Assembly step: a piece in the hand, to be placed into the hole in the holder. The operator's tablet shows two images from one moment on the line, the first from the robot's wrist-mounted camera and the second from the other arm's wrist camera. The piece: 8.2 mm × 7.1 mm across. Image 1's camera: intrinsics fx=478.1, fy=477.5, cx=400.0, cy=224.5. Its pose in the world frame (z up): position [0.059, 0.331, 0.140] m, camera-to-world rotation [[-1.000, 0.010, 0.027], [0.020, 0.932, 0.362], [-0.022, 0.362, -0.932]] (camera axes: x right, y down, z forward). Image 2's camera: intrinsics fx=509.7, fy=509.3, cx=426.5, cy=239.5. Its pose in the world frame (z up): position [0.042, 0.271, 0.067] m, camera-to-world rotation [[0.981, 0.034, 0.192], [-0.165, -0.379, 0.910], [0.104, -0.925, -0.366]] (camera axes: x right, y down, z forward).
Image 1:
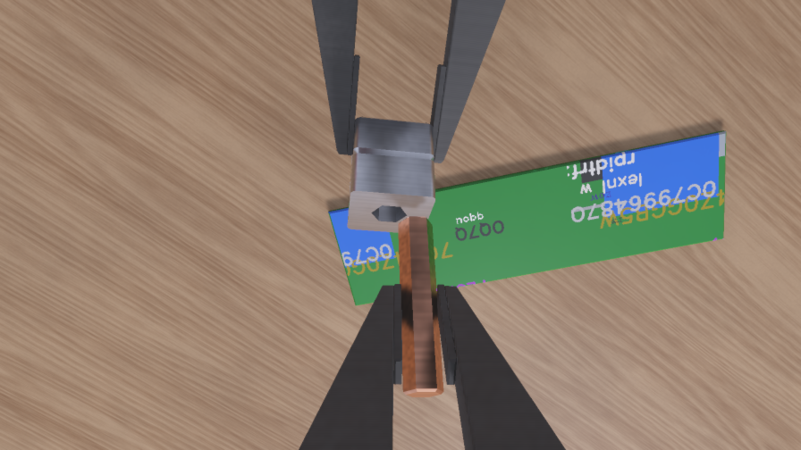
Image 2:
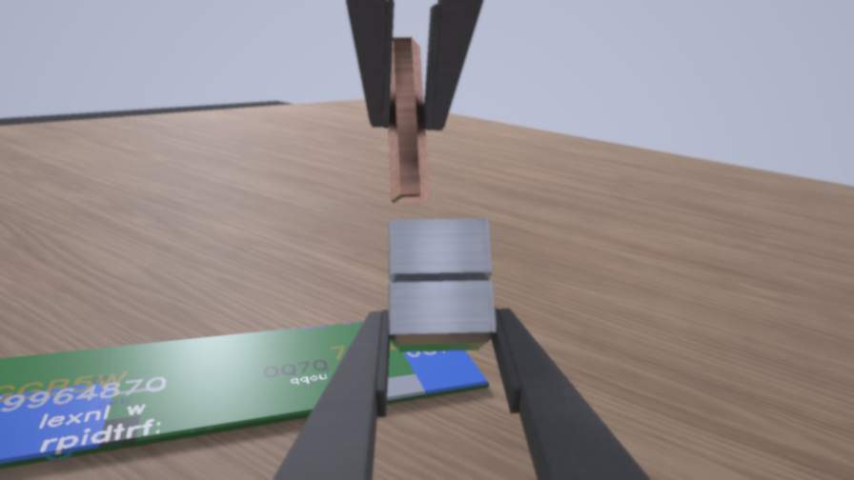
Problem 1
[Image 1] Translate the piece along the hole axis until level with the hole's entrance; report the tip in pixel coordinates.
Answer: x=414, y=204
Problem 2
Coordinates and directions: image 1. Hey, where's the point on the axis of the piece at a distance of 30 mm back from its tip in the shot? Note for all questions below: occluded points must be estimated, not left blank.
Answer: x=421, y=349
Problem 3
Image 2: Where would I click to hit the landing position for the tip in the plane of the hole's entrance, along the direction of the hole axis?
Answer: x=411, y=226
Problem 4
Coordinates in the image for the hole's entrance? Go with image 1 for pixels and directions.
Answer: x=389, y=214
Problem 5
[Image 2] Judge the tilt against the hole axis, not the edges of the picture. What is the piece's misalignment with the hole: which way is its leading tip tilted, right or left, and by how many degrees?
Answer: Right, 2 degrees
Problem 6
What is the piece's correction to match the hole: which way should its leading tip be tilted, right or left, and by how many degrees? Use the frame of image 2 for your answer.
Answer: Left, 2 degrees
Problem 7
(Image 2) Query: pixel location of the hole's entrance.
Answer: x=437, y=234
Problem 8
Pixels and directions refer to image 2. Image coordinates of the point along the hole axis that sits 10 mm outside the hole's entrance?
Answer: x=435, y=191
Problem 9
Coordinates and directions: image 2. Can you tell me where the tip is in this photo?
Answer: x=410, y=202
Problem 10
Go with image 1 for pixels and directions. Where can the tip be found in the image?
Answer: x=415, y=222
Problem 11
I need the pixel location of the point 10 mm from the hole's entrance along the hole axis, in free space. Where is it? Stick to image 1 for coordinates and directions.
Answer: x=388, y=250
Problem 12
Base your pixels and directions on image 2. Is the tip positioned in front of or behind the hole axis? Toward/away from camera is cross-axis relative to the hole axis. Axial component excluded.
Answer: In front
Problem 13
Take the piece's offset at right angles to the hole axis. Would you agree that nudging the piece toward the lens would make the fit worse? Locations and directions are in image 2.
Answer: Yes
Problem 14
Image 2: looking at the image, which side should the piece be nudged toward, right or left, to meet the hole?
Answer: right
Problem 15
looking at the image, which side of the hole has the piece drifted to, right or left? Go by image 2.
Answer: left
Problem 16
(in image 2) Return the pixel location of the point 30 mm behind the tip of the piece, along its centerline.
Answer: x=404, y=78
